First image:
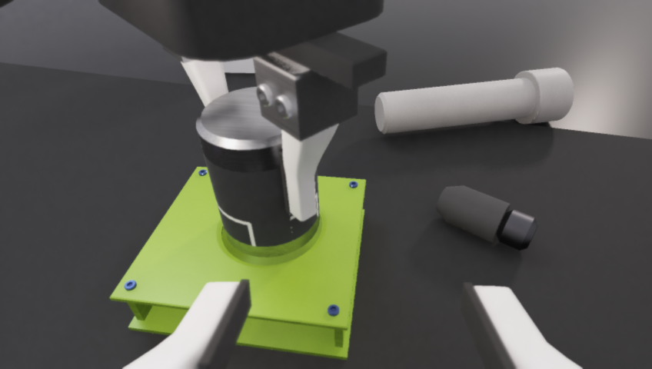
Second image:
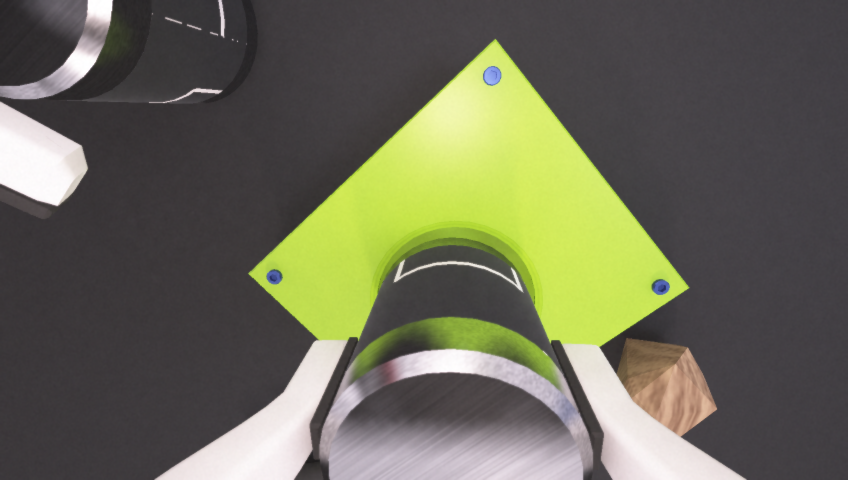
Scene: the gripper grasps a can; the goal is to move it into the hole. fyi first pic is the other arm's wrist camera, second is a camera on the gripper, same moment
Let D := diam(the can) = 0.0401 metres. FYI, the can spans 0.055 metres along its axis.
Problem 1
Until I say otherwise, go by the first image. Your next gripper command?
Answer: It's lined up and straight, so push it straight in.
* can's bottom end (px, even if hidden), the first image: (273, 223)
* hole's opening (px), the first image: (271, 224)
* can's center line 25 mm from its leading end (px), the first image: (265, 178)
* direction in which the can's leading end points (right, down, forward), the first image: [0.03, 0.77, 0.64]
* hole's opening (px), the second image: (455, 304)
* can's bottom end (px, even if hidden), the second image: (452, 305)
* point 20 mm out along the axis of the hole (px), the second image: (456, 344)
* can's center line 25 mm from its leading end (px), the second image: (452, 359)
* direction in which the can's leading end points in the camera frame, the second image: [0.07, -0.30, 0.95]
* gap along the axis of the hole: 1 mm
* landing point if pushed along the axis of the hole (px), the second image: (452, 304)
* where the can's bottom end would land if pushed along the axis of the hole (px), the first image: (273, 224)
